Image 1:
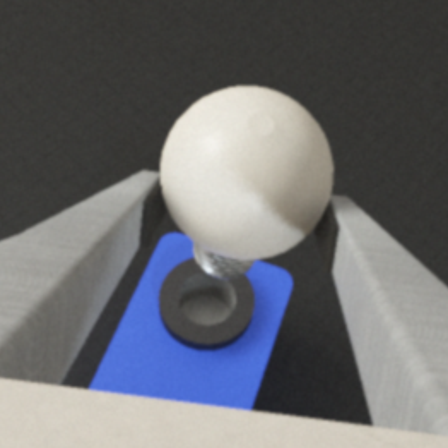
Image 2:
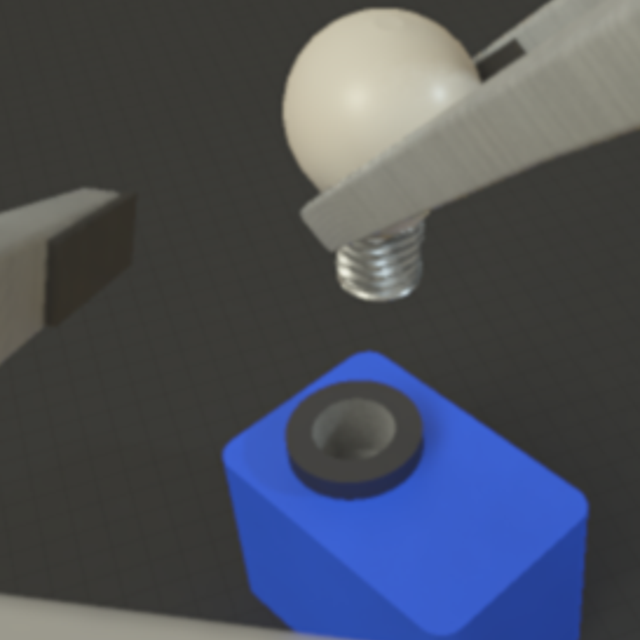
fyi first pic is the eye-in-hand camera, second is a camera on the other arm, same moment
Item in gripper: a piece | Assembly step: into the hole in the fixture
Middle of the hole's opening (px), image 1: (207, 298)
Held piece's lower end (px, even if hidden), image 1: (225, 250)
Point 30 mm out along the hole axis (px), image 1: (211, 251)
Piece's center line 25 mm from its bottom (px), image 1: (238, 203)
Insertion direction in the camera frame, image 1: [-0.09, 0.54, 0.84]
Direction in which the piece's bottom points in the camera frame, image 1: [-0.14, 0.47, 0.87]
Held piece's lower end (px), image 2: (378, 275)
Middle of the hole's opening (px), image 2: (353, 429)
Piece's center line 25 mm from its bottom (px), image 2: (382, 172)
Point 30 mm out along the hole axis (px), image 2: (343, 329)
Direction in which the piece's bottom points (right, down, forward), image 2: [-0.06, 0.76, 0.64]
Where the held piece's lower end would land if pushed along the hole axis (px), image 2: (391, 431)
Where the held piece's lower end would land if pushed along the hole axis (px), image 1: (215, 321)
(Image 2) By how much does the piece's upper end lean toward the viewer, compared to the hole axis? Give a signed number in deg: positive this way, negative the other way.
0
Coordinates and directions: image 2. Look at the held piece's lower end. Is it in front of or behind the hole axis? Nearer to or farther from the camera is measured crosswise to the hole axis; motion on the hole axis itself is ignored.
In front
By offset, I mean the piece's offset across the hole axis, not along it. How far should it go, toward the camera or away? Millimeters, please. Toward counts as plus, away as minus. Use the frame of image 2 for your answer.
-1.8 mm
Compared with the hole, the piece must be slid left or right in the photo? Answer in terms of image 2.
Left
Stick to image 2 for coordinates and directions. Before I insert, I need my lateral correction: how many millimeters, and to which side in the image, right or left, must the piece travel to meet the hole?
8.2 mm, left
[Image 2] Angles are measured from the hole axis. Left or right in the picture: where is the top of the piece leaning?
Right
